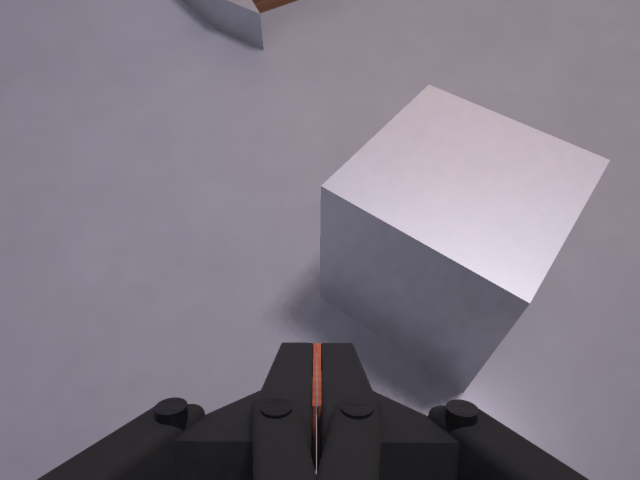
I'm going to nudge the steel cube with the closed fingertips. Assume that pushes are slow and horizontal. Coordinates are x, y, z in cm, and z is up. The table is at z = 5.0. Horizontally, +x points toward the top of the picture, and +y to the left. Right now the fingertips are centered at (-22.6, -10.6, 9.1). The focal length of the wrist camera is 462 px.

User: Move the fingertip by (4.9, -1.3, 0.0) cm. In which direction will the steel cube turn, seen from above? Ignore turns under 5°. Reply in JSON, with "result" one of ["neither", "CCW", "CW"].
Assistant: {"result": "CW"}

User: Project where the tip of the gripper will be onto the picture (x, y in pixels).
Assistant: (363, 215)

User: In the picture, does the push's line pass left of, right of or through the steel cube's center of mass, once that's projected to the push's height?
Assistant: Left of it
